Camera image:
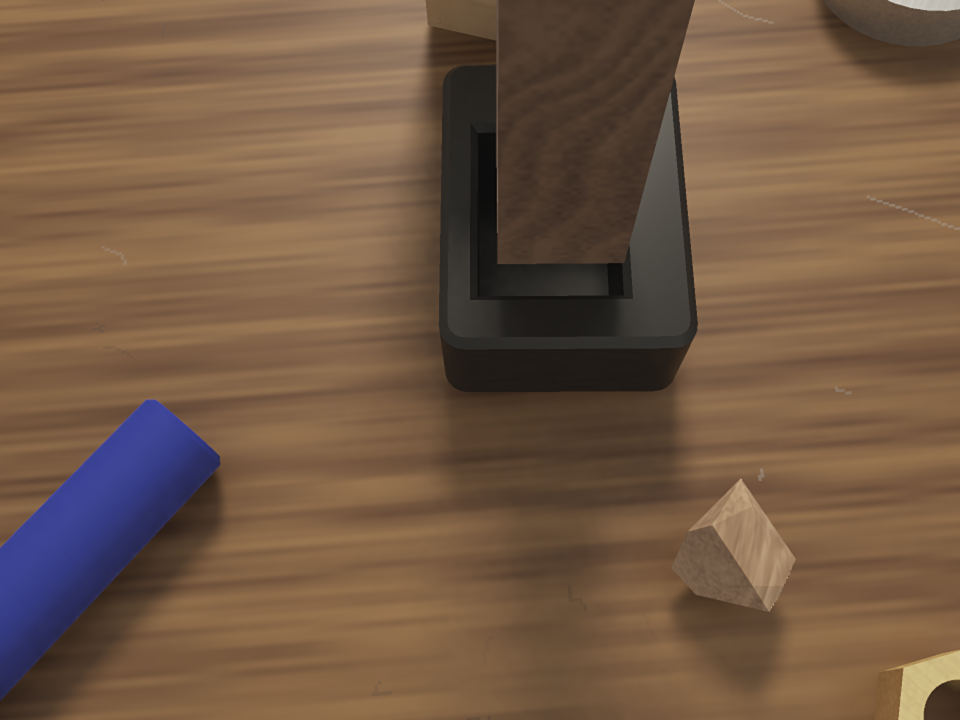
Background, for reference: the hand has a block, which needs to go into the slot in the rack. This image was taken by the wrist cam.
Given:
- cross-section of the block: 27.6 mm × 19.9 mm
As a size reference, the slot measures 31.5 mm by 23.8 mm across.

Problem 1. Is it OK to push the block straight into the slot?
Yes. It's lined up and straight, so push it straight in.
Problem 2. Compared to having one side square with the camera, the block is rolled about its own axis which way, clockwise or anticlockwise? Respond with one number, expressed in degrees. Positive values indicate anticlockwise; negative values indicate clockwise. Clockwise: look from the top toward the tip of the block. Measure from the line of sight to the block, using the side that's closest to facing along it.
7
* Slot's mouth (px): [548, 207]
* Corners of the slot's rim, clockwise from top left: [477, 128], [614, 127], [624, 292], [477, 293]
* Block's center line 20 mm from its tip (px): [566, 116]
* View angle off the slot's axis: 31°
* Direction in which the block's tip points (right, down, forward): [0.01, 0.37, 0.93]
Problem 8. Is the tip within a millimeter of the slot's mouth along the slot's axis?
No
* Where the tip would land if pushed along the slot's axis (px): [556, 204]
